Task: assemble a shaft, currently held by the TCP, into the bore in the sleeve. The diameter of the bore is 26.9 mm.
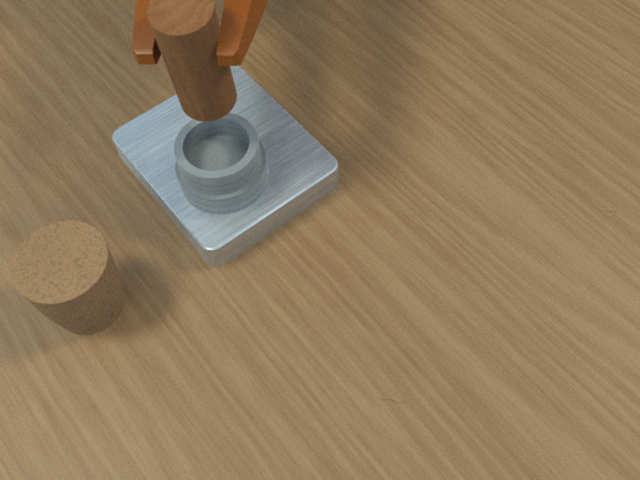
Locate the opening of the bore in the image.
(215, 144)
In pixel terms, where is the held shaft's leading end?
(208, 97)
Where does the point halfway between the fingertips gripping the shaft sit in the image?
(185, 59)
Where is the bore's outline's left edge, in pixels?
(183, 152)
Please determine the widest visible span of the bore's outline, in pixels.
67
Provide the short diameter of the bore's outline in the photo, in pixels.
51
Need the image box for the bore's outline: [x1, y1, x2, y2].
[182, 118, 249, 170]
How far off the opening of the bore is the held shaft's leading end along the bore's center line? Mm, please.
19.7 mm
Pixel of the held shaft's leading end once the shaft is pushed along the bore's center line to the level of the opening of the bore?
(217, 131)
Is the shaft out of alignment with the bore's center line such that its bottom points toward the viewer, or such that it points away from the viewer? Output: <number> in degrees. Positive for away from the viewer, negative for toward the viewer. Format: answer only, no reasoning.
6
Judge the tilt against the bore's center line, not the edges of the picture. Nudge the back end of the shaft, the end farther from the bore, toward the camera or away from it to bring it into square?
Away from it
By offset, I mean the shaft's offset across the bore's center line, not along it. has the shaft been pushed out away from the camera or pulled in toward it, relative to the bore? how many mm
pushed out away from the camera, 6.3 mm
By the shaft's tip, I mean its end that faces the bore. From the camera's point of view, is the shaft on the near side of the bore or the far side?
The far side.
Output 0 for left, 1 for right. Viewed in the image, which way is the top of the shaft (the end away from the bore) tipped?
0
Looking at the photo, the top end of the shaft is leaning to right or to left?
left
